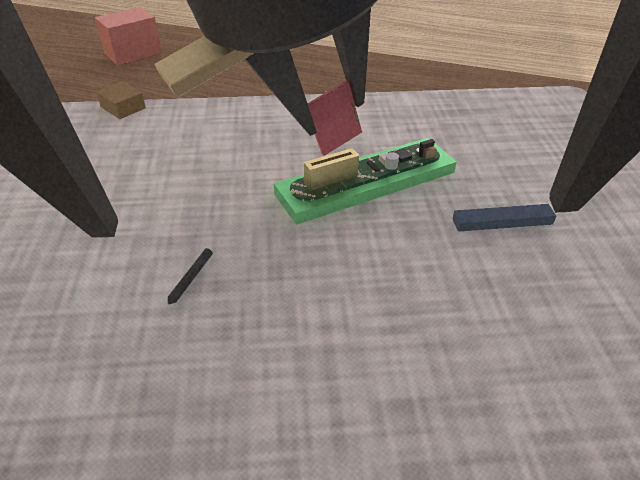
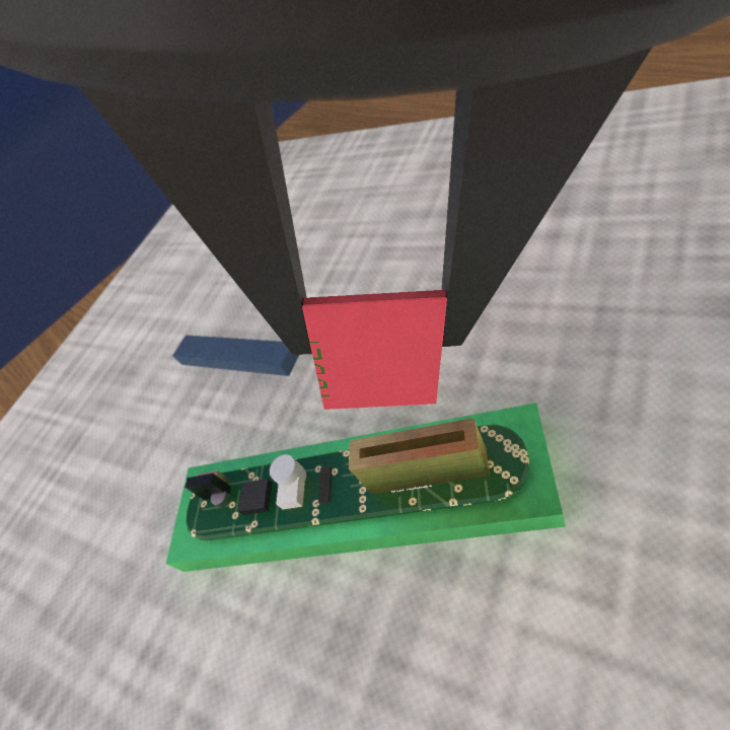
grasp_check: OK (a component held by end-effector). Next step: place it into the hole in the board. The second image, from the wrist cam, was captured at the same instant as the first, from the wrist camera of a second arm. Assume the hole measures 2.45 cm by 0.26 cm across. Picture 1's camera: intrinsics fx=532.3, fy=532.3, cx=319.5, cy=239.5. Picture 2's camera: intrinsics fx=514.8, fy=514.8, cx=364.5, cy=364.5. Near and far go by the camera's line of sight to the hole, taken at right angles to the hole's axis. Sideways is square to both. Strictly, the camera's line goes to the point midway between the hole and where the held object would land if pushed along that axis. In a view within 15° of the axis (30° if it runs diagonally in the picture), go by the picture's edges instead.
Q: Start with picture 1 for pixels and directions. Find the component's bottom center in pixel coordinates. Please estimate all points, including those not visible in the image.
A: (342, 143)
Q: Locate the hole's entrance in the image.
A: (331, 158)
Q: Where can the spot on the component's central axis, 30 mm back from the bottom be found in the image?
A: (327, 96)
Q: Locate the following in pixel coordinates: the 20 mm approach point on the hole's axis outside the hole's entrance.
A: (332, 125)
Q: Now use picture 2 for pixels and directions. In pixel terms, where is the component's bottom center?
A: (379, 403)
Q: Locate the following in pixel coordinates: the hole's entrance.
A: (410, 444)
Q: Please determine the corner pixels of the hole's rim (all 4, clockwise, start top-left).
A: (359, 448), (463, 429), (465, 440), (359, 458)
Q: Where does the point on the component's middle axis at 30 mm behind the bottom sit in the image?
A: (374, 305)
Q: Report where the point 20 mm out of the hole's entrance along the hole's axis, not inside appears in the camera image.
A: (380, 397)
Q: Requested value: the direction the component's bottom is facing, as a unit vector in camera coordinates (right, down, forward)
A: [0.05, 0.61, 0.79]
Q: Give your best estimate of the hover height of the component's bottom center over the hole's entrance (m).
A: 0.0114 m
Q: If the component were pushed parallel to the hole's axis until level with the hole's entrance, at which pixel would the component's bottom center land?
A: (396, 428)
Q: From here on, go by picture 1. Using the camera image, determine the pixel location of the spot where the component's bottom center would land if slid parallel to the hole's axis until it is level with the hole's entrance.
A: (341, 161)
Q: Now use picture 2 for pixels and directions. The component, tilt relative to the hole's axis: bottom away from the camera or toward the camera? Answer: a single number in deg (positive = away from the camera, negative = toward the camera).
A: 8
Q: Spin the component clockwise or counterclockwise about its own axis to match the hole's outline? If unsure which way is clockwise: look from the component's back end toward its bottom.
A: clockwise
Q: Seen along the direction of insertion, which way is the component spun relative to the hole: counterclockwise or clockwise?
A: It's spun counterclockwise.
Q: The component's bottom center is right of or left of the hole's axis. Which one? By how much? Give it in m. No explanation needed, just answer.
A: left, 0.0007 m
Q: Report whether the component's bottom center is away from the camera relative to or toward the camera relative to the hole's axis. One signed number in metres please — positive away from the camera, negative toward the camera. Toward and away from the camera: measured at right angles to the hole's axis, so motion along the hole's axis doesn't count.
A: 0.0057
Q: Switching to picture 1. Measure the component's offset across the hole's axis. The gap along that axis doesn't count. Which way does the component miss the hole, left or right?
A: right
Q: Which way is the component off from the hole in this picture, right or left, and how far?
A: Right, 5.1 mm
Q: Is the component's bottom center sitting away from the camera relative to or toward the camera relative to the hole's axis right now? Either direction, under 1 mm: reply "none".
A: toward
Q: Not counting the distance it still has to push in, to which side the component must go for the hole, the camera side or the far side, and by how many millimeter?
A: To the far side, 2.6 mm.
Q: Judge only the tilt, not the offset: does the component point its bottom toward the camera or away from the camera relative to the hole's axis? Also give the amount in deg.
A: away, 9°
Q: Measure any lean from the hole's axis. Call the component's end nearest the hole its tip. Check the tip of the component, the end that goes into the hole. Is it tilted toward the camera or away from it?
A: Away from it
